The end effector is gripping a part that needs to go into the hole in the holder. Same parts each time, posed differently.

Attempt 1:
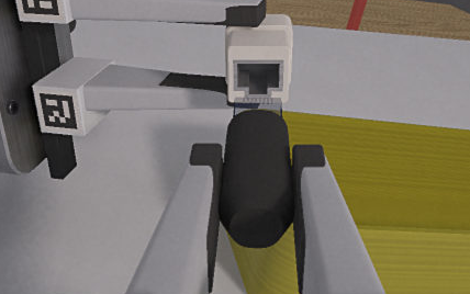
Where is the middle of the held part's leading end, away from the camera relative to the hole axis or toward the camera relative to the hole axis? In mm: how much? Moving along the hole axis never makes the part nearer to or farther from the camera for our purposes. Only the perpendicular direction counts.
0 mm
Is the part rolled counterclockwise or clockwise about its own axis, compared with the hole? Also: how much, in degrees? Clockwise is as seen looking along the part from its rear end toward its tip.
0°
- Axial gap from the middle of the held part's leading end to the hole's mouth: 24 mm

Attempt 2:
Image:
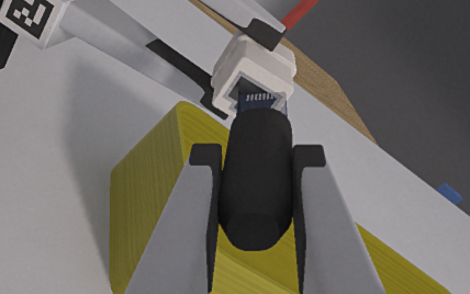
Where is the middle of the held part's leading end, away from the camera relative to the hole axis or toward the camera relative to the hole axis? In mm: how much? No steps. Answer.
Toward, 5 mm
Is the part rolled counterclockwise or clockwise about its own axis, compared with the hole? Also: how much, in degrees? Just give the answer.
Counterclockwise, 39°
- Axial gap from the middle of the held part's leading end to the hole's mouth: 19 mm

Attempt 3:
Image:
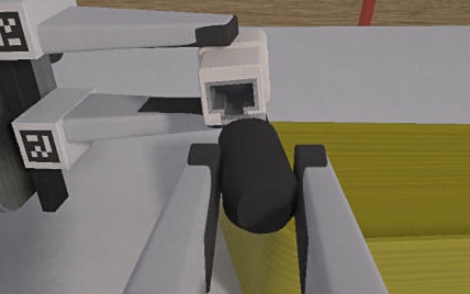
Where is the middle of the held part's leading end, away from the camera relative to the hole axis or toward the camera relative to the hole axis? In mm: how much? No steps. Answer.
Away, 1 mm
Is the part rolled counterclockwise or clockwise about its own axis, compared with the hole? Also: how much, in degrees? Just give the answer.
Clockwise, 1°
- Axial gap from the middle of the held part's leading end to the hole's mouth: 17 mm
